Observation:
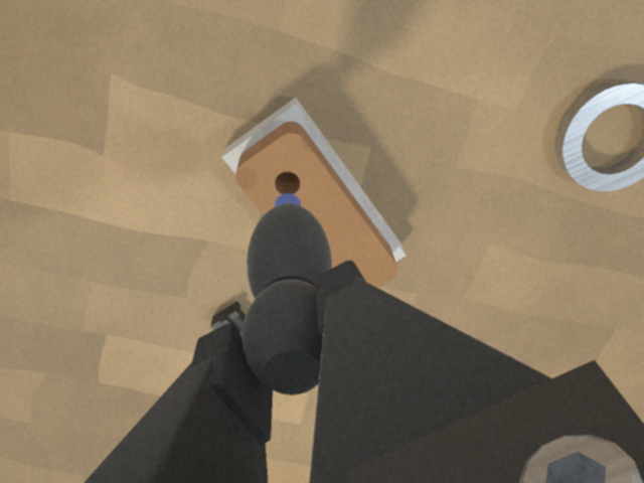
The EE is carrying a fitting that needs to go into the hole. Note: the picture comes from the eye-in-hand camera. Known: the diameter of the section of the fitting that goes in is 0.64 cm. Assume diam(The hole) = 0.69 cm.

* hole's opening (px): (287, 183)
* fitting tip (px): (287, 204)
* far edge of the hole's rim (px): (287, 195)
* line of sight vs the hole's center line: 21°
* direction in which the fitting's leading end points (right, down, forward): [-0.07, -0.50, 0.86]
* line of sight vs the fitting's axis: 27°
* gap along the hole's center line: 16.1 mm
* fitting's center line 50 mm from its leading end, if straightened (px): (287, 329)
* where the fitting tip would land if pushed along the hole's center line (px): (287, 180)
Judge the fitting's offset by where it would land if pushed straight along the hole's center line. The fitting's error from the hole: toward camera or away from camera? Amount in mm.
Toward camera, 0.9 mm.
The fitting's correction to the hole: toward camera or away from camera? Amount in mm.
Away from camera, 0.9 mm.
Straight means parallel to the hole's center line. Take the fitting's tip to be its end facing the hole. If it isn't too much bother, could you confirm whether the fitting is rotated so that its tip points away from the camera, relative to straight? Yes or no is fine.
No
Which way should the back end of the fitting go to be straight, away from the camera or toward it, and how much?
Toward the camera, 3 degrees.
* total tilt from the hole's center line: 3°
